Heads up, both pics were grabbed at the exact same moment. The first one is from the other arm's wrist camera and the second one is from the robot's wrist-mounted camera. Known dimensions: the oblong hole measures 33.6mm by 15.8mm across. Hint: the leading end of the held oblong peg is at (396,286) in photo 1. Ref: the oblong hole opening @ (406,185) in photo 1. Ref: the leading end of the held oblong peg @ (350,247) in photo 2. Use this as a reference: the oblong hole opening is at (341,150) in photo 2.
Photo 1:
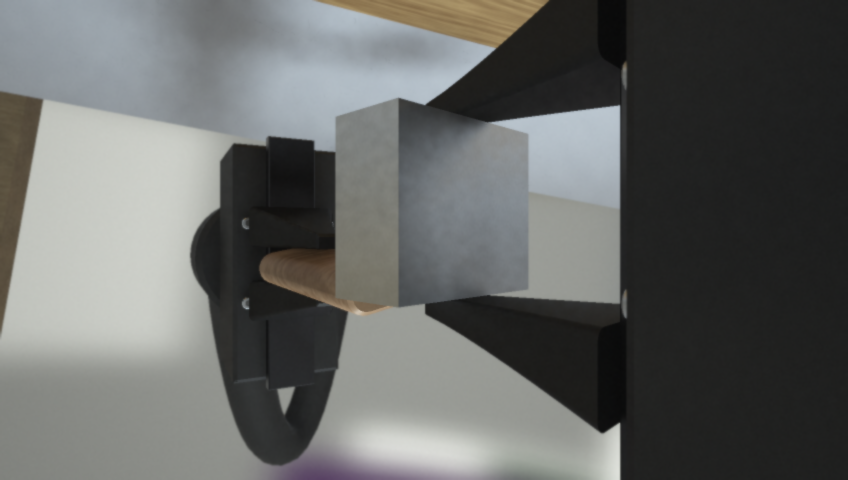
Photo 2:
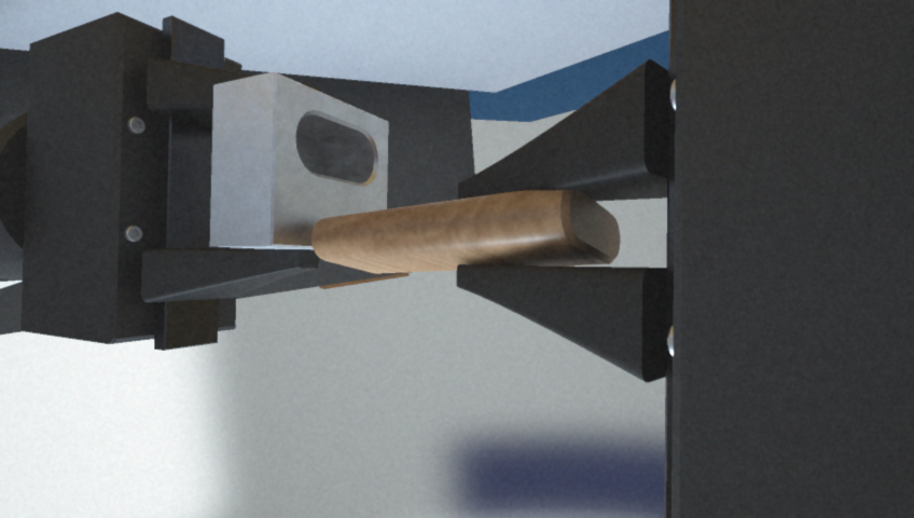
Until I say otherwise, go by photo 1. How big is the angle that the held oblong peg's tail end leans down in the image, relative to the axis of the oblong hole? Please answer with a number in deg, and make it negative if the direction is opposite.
-3

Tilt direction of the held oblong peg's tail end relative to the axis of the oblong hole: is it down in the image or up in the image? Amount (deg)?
up, 3°

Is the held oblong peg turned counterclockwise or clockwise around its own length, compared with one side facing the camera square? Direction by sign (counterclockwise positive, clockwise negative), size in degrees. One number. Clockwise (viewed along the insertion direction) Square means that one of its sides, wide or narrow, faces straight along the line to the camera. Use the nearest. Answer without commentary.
-25

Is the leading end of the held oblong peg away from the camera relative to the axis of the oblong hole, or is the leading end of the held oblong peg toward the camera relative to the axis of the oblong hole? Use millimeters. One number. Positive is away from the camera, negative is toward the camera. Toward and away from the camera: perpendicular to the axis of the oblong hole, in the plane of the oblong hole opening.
-0.4

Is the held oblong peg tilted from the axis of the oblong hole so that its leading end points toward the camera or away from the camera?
toward

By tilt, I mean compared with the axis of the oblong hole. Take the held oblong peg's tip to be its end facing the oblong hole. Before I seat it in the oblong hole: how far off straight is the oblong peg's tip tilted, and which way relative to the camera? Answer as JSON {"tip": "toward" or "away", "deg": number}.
{"tip": "toward", "deg": 9}

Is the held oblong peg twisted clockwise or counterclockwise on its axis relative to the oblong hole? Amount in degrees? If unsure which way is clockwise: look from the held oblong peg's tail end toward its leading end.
clockwise, 11°

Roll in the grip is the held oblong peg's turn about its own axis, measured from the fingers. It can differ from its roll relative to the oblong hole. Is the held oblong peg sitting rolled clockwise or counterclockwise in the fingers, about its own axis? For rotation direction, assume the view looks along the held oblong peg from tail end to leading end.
clockwise
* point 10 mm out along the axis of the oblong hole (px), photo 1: (382,188)
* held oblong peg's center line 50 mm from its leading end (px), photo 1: (319,268)
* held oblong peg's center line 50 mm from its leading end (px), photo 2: (502,234)
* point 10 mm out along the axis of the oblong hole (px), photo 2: (369,147)
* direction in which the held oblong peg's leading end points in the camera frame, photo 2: [-0.81, 0.05, 0.59]
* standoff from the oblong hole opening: 3.8 mm
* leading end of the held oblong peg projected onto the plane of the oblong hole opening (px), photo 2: (340,247)
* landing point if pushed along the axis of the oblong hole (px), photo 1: (405,287)
